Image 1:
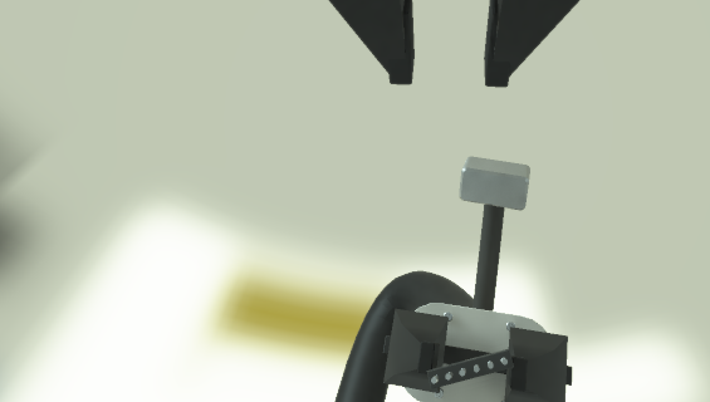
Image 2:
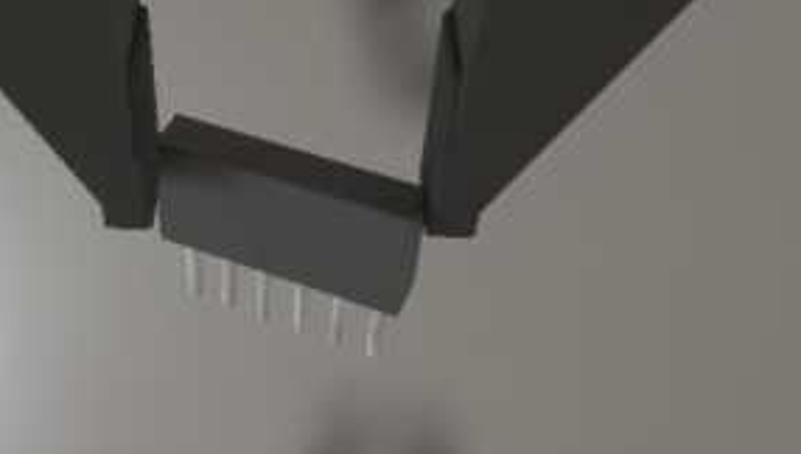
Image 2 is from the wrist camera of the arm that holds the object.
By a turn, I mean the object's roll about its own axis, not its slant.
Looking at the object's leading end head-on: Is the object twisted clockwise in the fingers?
no
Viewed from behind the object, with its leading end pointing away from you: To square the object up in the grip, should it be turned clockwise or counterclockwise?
counterclockwise
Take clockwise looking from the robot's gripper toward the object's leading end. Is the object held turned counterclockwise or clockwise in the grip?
clockwise
